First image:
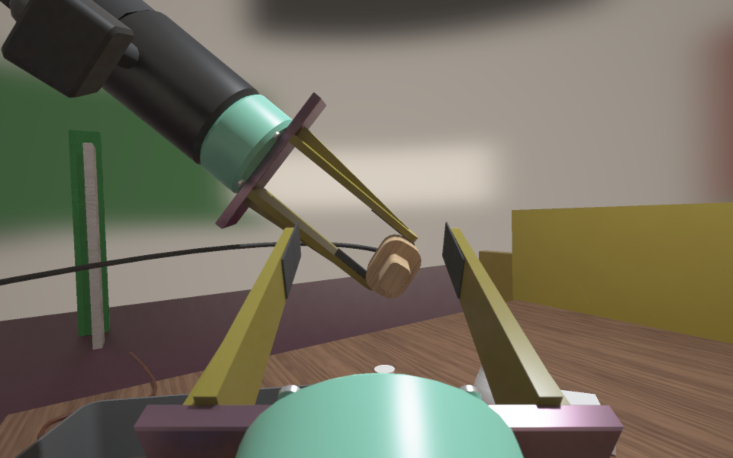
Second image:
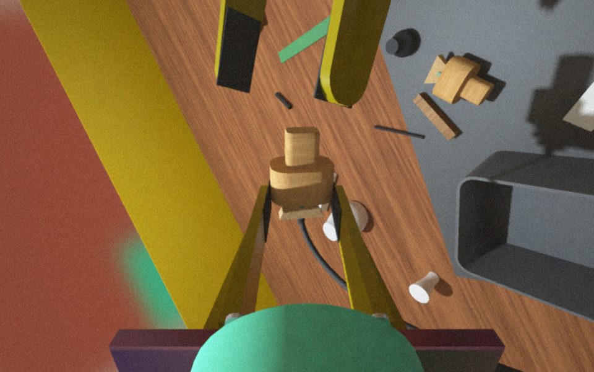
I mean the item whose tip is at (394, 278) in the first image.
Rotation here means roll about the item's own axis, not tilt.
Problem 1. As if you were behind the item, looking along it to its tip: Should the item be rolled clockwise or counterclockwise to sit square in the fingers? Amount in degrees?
counterclockwise, 7°

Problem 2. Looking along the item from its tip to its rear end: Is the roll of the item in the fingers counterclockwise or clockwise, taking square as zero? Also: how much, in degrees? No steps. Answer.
counterclockwise, 7°

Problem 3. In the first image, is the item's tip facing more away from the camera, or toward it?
toward
